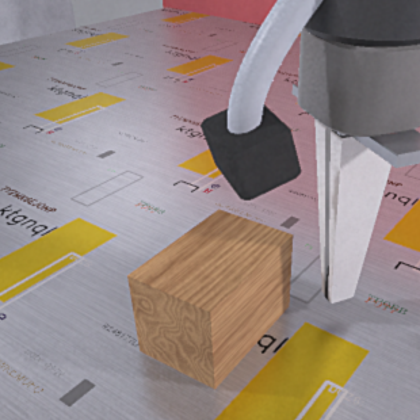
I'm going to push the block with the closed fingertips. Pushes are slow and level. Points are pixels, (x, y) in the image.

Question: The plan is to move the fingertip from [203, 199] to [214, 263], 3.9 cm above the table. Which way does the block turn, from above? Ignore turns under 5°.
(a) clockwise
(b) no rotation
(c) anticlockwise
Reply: a
